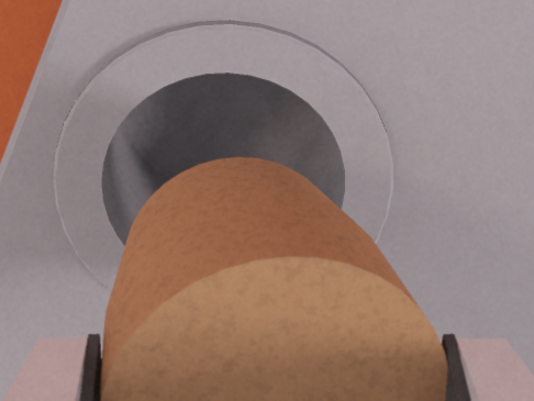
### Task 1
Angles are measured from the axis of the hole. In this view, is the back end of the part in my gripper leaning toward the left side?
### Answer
No

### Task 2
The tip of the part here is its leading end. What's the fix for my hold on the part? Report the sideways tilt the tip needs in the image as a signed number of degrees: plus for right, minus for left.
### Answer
8°

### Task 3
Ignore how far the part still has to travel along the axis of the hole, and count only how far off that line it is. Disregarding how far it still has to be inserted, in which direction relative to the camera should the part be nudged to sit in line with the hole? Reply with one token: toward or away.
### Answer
toward

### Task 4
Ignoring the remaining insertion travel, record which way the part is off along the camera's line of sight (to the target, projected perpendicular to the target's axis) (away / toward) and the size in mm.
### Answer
Away, 0.9 mm

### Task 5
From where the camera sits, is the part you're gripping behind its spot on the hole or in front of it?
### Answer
Behind

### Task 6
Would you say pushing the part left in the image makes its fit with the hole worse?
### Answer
No

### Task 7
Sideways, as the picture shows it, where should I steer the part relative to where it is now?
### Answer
Further left

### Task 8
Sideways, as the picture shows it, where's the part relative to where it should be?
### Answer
Too far right
